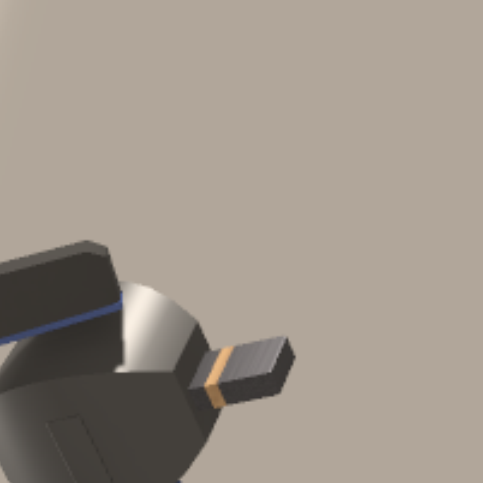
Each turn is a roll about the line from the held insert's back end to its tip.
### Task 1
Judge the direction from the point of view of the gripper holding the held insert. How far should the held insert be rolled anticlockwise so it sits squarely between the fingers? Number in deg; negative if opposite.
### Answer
18

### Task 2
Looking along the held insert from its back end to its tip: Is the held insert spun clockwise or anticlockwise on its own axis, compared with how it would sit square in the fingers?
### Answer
clockwise

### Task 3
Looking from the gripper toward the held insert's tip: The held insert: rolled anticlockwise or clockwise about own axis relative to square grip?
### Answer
clockwise
